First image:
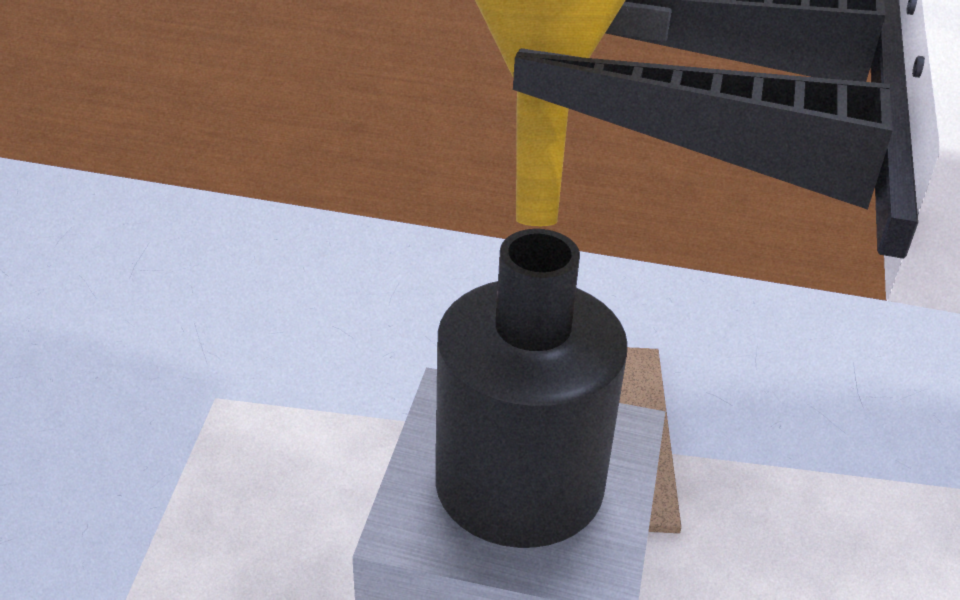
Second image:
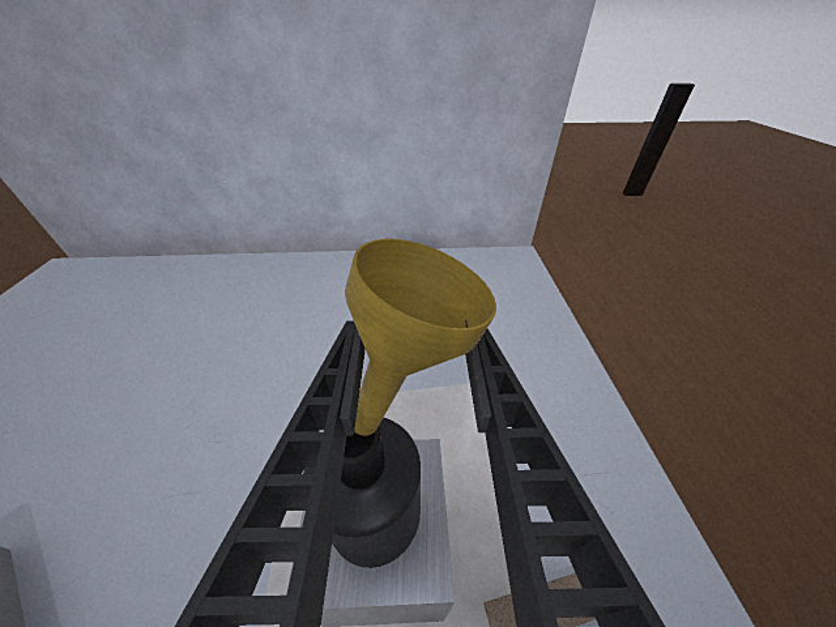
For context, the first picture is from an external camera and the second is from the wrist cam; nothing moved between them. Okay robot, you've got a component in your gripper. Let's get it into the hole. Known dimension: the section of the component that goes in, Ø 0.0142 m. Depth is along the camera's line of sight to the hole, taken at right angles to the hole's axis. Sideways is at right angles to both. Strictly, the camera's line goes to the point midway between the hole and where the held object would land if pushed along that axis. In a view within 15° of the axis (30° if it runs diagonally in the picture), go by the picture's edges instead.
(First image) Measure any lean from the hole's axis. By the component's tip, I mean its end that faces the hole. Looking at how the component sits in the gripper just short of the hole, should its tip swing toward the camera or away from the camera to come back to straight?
Its tip should swing 21° away from the camera.
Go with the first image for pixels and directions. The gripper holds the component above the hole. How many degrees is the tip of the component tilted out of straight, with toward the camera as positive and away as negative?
+21°
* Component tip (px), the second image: [364, 422]
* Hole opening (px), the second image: [353, 436]
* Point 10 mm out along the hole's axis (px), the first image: [542, 223]
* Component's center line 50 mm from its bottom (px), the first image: [546, 34]
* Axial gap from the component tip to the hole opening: 7 mm
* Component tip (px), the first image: [536, 220]
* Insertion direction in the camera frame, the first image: [-0.03, 0.77, 0.64]
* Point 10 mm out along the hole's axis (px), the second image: [349, 424]
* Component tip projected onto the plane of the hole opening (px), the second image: [366, 430]
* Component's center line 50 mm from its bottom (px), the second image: [403, 334]
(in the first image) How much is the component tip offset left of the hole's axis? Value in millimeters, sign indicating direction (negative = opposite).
2
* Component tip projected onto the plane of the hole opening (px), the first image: [534, 240]
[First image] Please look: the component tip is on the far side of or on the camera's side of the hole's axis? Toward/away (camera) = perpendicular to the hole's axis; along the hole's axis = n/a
Far side
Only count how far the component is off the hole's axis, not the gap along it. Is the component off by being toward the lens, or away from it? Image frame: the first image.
Away from the lens, 5 mm.
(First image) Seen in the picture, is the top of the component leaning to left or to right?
left
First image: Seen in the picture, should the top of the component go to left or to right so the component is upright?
right
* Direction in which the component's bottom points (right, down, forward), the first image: [-0.03, 0.94, 0.33]
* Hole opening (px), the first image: [539, 252]
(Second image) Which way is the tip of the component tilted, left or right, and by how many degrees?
Left, 21 degrees
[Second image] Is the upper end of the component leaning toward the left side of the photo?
No
